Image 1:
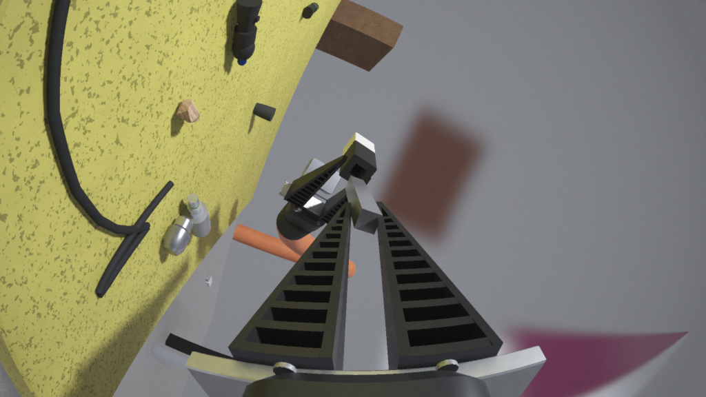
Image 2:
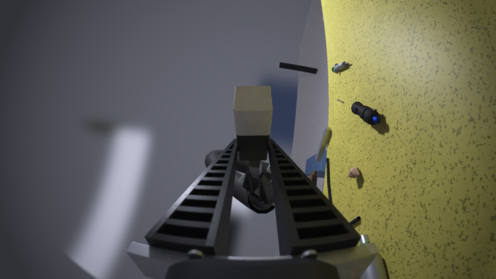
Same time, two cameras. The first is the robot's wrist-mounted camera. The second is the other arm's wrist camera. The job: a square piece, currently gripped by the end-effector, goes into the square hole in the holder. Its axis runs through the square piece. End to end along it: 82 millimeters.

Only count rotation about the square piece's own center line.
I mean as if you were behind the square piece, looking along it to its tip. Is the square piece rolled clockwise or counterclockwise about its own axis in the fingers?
Clockwise
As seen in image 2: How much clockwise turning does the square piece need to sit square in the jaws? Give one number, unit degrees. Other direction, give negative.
23
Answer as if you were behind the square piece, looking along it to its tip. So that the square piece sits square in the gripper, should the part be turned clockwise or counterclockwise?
Counterclockwise
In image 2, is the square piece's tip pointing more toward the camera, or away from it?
Toward
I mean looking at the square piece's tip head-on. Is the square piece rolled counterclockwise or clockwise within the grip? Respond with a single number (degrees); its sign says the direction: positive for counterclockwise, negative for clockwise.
23
